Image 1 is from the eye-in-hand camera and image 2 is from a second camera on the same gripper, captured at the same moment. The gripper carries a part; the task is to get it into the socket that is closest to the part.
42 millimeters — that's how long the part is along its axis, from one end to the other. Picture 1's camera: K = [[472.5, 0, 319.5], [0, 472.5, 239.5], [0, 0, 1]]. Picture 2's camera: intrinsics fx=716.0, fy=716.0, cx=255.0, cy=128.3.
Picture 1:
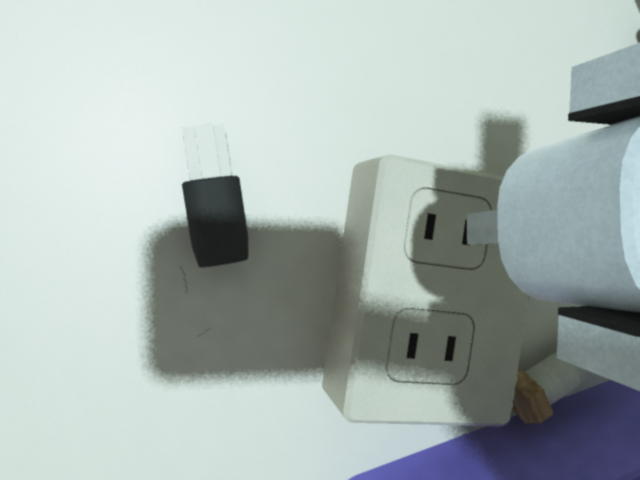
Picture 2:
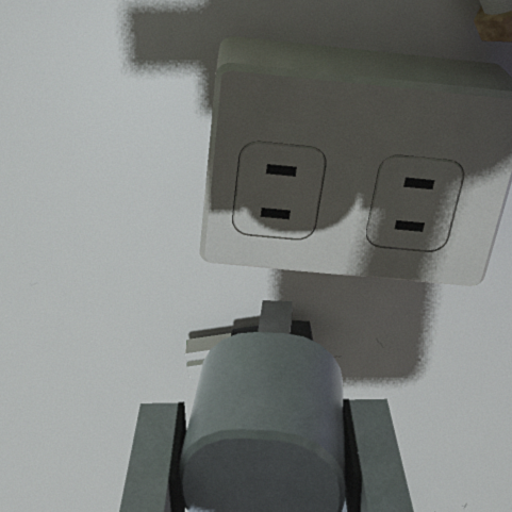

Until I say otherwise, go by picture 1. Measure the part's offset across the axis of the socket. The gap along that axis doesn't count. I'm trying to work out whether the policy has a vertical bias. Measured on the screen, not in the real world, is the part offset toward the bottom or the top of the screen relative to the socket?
Top

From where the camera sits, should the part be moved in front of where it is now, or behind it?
behind

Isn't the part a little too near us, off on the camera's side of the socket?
Yes

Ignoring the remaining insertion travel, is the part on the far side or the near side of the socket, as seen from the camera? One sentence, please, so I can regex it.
It is on the near side.

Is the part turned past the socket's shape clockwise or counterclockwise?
counterclockwise

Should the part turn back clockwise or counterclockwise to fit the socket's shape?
clockwise

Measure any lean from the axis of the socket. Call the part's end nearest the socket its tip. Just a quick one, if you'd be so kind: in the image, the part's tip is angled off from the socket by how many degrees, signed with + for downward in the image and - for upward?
+6°
